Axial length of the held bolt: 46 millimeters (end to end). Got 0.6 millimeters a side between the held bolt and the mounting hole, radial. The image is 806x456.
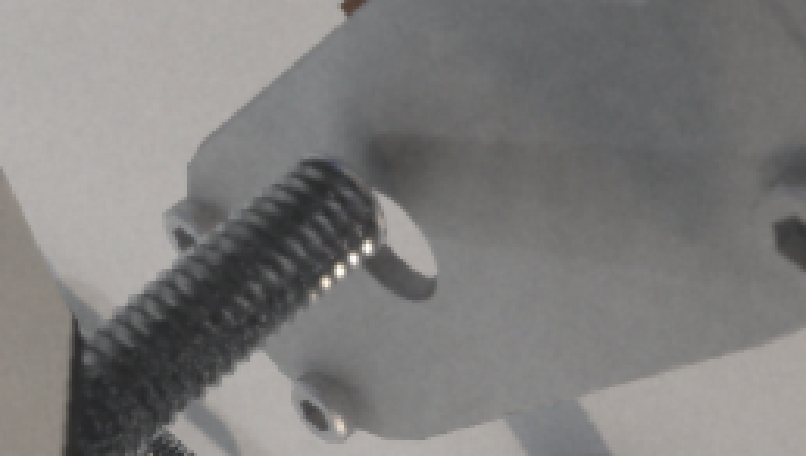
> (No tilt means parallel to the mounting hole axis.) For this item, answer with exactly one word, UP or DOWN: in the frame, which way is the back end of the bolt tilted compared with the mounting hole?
DOWN

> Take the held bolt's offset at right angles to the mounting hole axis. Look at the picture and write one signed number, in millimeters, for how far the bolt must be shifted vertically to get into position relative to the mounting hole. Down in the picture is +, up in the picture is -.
+4.0 mm

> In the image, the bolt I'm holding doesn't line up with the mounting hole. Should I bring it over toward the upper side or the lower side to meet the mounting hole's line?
lower

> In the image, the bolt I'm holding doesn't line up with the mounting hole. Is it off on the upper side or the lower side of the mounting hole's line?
upper

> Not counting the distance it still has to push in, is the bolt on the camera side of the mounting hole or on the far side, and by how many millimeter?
On the camera side, 3.1 mm.
